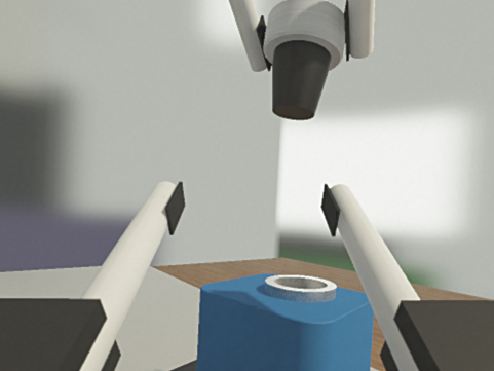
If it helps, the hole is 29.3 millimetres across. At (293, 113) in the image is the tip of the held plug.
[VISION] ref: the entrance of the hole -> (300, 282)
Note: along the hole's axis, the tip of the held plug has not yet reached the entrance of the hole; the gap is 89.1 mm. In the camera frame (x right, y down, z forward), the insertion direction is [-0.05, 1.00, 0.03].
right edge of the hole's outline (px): (327, 284)
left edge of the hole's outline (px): (273, 280)
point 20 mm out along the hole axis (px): (302, 246)
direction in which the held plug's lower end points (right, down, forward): [-0.15, 0.99, 0.05]
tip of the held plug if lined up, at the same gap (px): (309, 118)
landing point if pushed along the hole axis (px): (283, 284)
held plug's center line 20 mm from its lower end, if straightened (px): (295, 74)
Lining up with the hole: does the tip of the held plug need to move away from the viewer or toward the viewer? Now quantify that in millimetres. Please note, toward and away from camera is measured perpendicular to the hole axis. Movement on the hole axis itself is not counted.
Can't tell exactly from this view: probably between 4.0 mm away and 15.0 mm away. I'd look again from closer, or from another side.
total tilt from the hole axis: 6°
